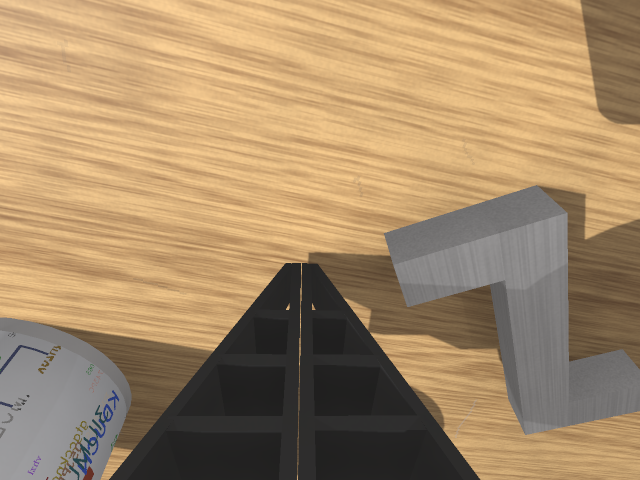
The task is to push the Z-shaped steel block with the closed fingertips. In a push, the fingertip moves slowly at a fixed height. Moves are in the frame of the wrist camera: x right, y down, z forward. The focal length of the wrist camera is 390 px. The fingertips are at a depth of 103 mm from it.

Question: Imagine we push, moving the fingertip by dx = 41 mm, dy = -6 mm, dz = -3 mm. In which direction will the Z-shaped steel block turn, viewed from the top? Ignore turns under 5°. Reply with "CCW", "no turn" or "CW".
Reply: CW

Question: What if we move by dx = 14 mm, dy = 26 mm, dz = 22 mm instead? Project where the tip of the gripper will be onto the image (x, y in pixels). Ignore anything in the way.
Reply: (347, 353)

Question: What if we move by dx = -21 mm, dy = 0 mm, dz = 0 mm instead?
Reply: (222, 278)
